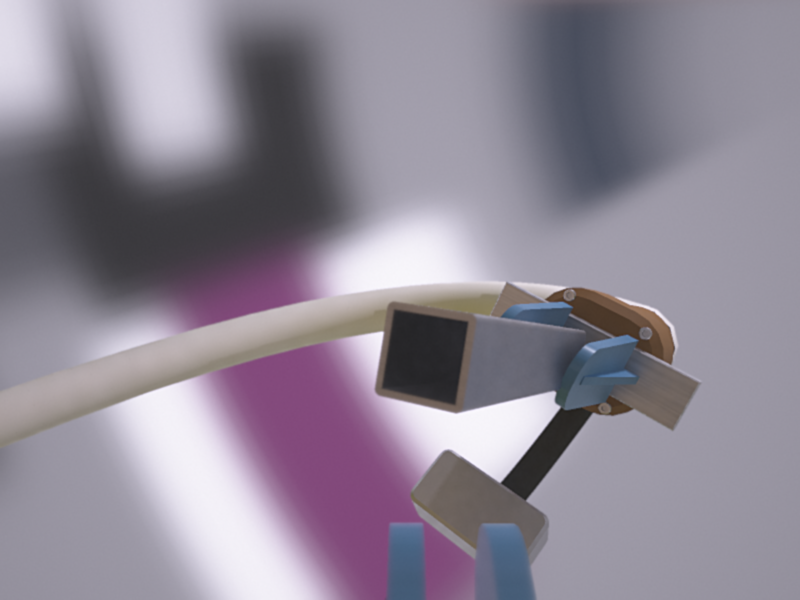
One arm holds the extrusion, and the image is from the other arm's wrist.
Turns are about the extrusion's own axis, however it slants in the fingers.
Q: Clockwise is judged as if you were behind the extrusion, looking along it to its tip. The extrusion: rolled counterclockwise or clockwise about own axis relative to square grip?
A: clockwise
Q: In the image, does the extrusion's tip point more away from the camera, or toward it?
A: toward
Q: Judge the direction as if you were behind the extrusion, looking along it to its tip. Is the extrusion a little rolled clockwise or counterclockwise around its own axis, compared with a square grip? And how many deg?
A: 19° clockwise
